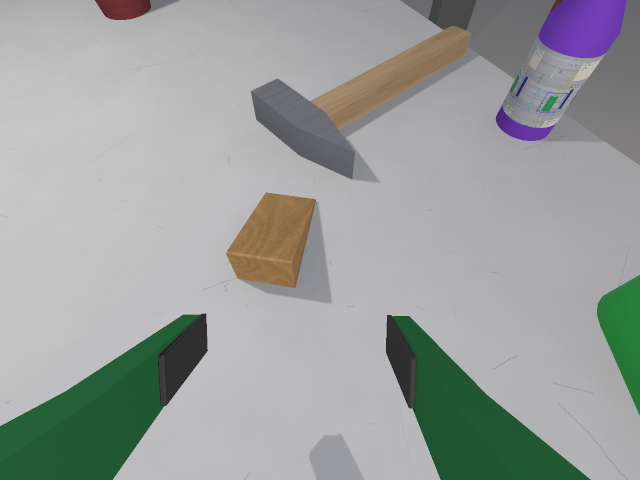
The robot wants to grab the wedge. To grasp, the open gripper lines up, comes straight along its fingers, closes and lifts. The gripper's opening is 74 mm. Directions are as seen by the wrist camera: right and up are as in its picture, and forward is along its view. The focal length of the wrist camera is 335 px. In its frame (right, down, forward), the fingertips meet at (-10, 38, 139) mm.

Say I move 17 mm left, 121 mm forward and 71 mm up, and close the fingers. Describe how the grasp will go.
It slips out as the fingers close.

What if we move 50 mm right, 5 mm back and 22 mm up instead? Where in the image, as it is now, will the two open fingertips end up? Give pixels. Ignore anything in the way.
(328, 280) and (515, 281)

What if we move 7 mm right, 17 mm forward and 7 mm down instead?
(235, 337) and (394, 338)

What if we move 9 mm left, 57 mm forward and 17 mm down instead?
(225, 334) and (352, 335)

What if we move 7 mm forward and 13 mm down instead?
(213, 357) and (382, 358)

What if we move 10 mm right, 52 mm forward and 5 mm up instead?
(256, 297) and (386, 298)

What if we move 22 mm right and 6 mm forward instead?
(262, 328) and (434, 329)

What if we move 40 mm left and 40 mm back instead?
(25, 369) and (276, 372)
